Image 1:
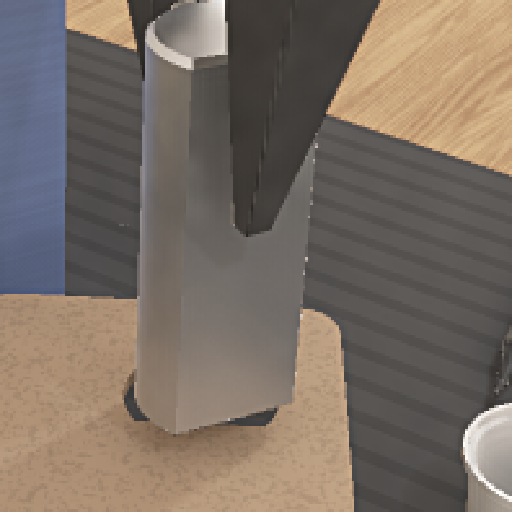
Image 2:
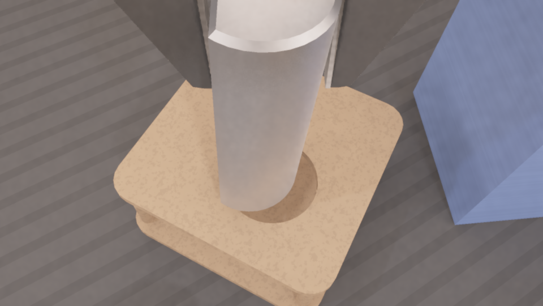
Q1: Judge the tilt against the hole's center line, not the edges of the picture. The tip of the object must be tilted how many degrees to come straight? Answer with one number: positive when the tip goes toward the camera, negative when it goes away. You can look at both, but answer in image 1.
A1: -2°
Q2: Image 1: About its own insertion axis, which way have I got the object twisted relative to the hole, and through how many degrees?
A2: Counterclockwise, through 28 degrees.
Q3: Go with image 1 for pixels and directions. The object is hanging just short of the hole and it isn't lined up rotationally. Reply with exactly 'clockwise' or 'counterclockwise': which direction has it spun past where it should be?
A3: counterclockwise
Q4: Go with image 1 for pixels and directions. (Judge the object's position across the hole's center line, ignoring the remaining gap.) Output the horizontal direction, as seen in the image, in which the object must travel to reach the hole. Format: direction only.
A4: left
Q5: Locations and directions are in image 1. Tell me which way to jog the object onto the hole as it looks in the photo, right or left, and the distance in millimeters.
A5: Left, 2 millimeters
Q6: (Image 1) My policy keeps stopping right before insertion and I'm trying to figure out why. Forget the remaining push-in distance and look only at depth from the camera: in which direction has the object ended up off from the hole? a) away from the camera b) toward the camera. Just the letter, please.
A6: b
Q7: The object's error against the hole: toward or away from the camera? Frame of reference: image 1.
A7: Toward
